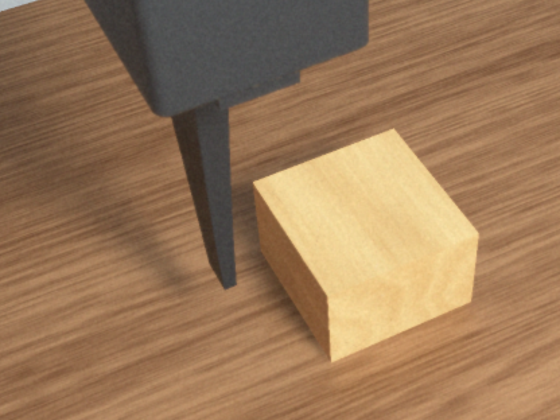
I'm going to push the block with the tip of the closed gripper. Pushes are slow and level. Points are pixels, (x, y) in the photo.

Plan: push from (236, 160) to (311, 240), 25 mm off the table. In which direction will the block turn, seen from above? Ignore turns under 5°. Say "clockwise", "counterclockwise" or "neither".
counterclockwise
